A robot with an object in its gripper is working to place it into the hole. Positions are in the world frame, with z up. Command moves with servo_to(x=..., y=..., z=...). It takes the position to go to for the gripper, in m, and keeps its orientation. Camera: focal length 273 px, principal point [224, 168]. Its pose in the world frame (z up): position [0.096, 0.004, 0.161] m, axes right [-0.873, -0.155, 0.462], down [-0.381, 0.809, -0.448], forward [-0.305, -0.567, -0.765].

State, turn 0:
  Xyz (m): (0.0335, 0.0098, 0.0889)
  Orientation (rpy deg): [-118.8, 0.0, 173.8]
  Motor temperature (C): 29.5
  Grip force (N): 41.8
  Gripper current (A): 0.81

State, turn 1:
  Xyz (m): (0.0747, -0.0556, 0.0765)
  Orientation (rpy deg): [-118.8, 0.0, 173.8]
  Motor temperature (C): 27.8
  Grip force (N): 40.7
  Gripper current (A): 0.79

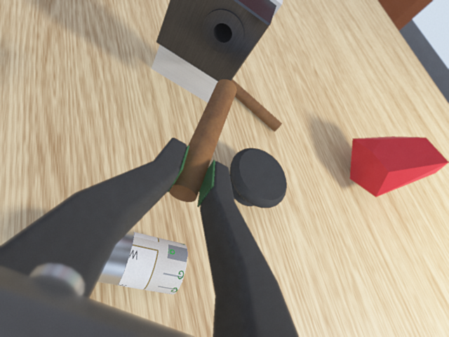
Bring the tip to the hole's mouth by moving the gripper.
servo_to(x=0.0841, y=-0.0988, z=0.0760)
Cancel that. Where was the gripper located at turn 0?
(0.0335, 0.0098, 0.0889)
